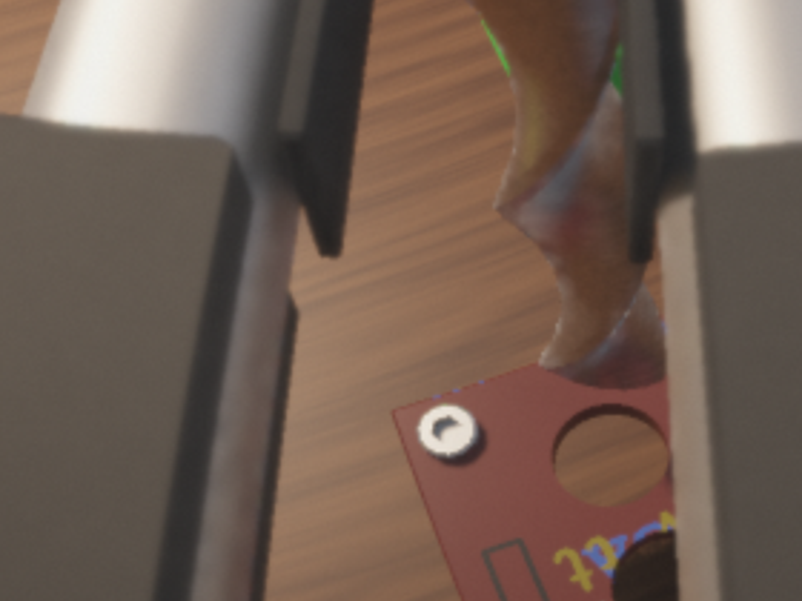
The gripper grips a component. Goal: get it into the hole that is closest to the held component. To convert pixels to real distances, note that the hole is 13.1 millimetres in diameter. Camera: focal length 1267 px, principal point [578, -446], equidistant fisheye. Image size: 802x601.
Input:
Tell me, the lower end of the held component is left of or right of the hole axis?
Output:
right
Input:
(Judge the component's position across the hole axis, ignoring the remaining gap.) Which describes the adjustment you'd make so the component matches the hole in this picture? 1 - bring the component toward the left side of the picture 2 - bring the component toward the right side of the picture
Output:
1
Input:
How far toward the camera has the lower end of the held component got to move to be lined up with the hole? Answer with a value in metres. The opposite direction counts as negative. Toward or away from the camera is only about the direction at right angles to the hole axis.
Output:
0.0046
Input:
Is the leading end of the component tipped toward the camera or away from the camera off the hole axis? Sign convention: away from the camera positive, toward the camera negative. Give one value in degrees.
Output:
-2
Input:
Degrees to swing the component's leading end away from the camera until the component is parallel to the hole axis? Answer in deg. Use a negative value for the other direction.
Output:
2
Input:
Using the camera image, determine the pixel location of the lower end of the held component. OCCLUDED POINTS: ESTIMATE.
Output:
[606, 364]
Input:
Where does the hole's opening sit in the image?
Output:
[610, 454]
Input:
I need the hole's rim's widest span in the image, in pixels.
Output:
118 px
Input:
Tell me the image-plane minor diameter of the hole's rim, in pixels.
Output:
102 px
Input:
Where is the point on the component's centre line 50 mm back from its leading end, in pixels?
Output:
[554, 95]
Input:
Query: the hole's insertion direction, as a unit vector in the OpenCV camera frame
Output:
[0.07, 0.85, 0.52]
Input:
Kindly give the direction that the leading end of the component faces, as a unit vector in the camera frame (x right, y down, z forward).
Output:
[0.09, 0.86, 0.50]
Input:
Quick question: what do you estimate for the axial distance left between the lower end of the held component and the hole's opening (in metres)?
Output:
0.0174 m
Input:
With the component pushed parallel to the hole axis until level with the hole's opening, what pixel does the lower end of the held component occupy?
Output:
[614, 416]
